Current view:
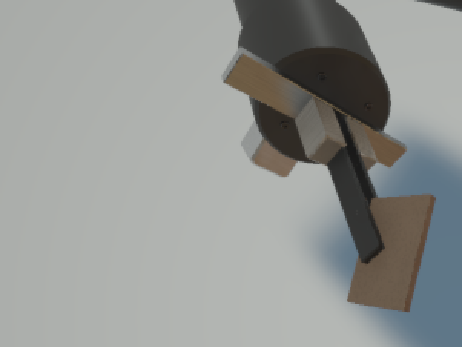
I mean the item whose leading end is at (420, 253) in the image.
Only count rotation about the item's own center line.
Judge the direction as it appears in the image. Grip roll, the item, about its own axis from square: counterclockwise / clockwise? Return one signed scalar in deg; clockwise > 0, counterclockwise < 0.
5
